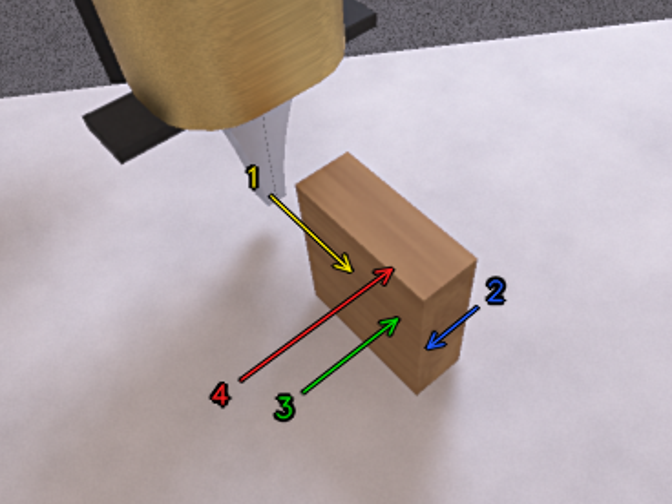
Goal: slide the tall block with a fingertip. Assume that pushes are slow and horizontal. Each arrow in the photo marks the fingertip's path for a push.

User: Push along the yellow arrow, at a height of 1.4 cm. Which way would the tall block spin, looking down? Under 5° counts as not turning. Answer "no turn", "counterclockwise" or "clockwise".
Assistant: no turn
